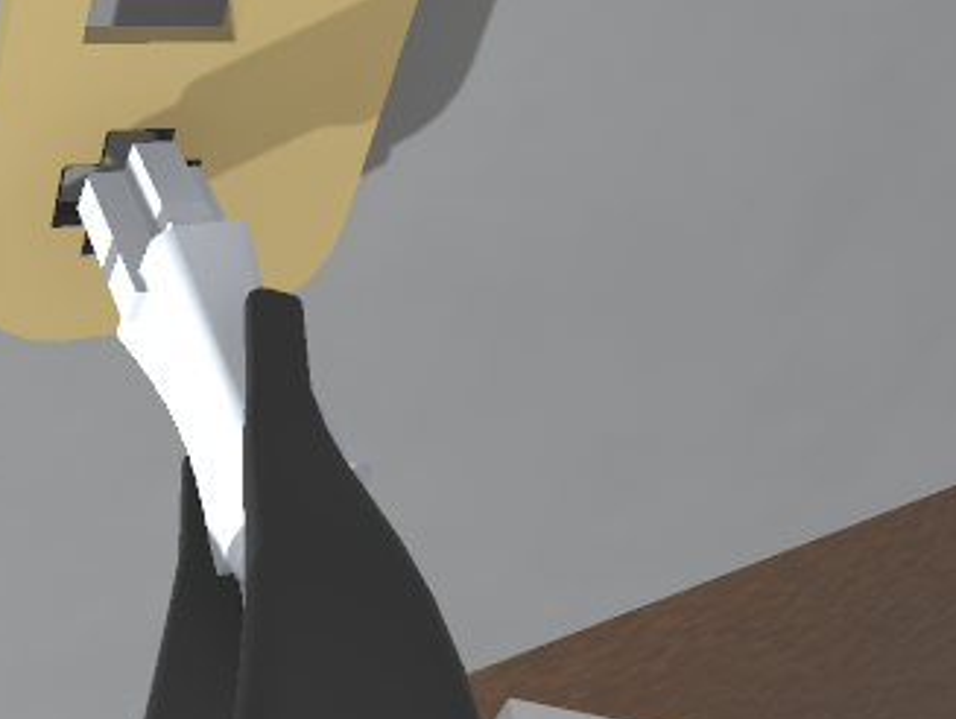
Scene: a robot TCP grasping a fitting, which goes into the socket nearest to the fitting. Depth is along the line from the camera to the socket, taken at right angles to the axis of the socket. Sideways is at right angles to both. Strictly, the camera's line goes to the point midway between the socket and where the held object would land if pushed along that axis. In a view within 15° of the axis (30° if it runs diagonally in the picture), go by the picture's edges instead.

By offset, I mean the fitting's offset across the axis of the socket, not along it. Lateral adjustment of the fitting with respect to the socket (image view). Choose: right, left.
Left

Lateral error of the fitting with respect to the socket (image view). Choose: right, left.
Right

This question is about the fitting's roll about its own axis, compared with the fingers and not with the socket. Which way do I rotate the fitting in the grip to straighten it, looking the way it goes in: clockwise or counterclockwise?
clockwise

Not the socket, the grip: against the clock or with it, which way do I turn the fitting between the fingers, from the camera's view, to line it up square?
with

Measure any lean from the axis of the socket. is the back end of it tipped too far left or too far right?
left

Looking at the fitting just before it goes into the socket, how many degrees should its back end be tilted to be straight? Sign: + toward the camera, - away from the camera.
+9°

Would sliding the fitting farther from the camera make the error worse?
No

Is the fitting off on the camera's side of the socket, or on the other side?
the camera's side

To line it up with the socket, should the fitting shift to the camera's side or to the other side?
the other side
